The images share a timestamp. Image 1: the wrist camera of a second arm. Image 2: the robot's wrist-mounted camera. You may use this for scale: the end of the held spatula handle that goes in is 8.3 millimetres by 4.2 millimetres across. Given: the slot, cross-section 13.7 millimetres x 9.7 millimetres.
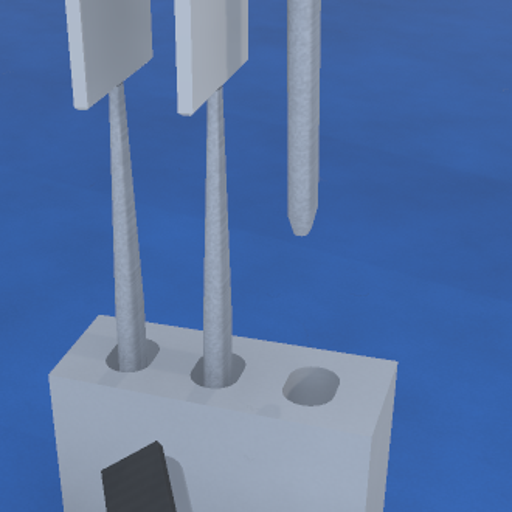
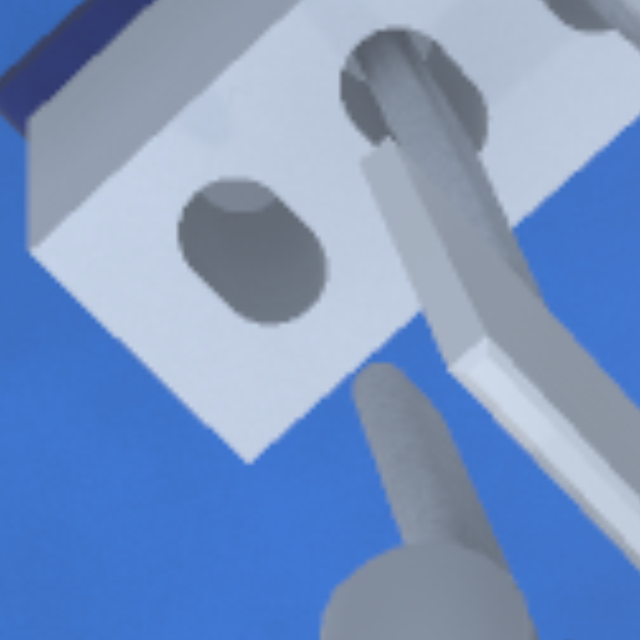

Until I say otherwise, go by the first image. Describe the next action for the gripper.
Move the held spatula handle 2.6 mm right and 8.2 mm towards the camera. Then push it straight in.
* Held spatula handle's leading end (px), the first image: [303, 230]
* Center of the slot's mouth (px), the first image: [311, 385]
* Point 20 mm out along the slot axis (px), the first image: [315, 294]
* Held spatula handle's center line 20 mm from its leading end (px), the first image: [303, 127]
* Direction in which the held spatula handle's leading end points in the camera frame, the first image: [0.15, 0.85, 0.51]
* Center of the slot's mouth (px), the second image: [253, 252]
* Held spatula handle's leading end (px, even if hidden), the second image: [392, 393]
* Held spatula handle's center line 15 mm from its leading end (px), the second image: [417, 456]
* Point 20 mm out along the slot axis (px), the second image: [273, 326]
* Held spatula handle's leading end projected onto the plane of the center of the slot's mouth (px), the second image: [351, 280]
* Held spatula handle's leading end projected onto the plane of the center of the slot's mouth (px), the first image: [298, 362]
